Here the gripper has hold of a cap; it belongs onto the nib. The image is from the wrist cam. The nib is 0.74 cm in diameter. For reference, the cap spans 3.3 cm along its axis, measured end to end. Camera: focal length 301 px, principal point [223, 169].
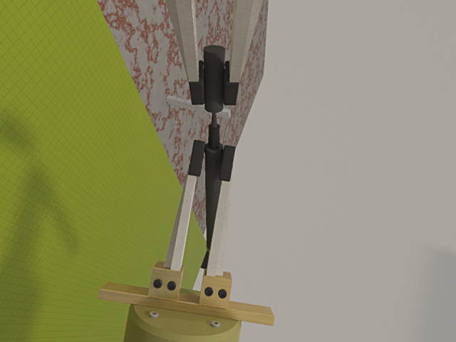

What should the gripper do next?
It's lined up and straight, so guide it straight on.
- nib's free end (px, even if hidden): [214, 111]
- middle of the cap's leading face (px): [213, 108]
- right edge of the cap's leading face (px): [223, 108]
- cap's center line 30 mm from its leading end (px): [214, 54]
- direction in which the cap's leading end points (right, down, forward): [-0.03, 0.75, 0.66]
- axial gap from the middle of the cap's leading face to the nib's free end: 0.0018 m
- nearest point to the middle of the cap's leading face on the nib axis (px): [214, 108]
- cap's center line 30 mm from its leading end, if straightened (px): [214, 54]
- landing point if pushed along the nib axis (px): [213, 111]
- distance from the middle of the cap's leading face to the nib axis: 0.0003 m
